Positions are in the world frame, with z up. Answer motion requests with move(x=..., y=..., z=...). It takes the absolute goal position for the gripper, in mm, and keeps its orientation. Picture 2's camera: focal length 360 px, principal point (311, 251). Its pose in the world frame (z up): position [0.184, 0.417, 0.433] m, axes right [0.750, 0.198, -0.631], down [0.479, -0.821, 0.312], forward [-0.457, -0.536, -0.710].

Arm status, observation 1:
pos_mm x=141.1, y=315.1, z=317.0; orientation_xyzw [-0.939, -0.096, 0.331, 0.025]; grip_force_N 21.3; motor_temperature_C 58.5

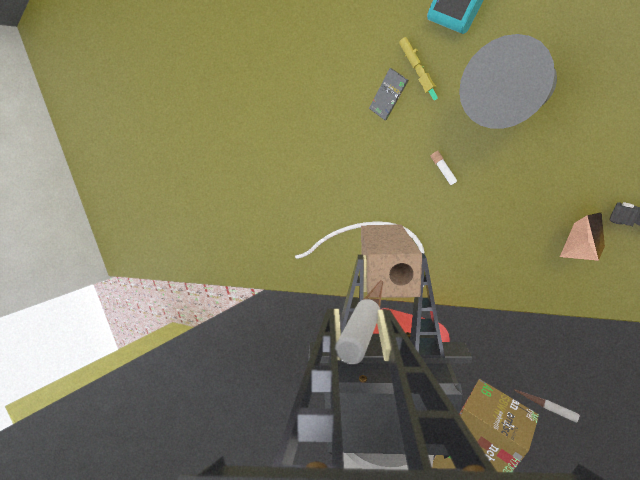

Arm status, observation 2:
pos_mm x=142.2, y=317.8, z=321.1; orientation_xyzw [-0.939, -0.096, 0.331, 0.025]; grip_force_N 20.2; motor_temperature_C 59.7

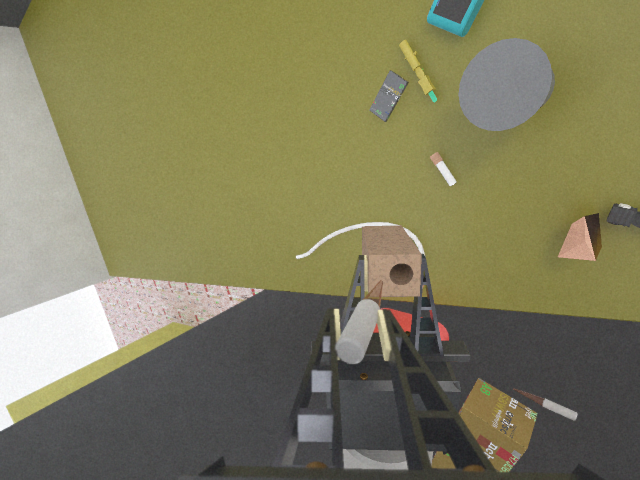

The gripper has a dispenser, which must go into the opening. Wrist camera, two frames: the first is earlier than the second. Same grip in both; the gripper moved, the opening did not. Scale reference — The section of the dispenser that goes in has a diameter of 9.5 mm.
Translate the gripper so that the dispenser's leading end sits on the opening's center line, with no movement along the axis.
move(x=151.8, y=320.5, z=314.1)

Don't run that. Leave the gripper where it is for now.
move(x=142.2, y=317.8, z=321.1)

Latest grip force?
20.2 N
